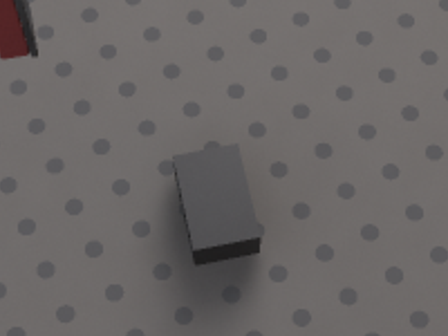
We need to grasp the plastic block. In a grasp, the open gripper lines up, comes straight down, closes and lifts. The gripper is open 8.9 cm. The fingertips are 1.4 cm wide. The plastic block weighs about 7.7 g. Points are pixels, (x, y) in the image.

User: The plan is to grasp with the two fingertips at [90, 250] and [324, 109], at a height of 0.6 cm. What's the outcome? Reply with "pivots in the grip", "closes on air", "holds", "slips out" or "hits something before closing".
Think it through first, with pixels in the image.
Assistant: Way in: clear.
The fingers overlap it by 0.7 cm from their tips.
Width at the pads: 2.5 cm
Once gripped, the pads press on it about 5° from head-on.
Weight: about 7.7 g
Center of mass: [216, 204], 1.0 cm horizontally from the middle of where it's gripped
The pads can hold that.
Answer: holds
